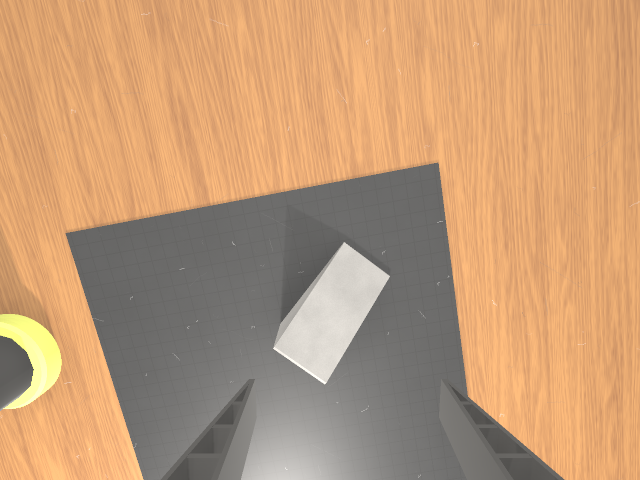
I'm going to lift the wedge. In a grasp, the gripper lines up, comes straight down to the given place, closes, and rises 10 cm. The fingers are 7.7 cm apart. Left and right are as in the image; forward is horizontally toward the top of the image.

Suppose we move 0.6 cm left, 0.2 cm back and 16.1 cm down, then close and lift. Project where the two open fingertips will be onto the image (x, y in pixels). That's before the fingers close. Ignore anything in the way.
(284, 286) and (372, 286)

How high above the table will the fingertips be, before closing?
2.4 cm

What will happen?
It slips out of the fingers as they lift.

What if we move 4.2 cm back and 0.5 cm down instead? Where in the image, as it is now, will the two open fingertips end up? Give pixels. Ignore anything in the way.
(261, 475) and (430, 475)

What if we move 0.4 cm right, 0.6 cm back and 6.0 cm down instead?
(282, 344) and (413, 344)

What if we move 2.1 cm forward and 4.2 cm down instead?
(269, 313) and (415, 312)

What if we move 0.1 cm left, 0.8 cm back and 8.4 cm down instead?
(279, 330) and (395, 330)

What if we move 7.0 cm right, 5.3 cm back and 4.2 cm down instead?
(397, 437) and (534, 437)

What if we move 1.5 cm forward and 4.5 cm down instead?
(270, 320) and (414, 320)

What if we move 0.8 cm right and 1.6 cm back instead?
(274, 432) and (455, 432)

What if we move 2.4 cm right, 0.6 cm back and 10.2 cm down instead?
(316, 316) and (425, 316)
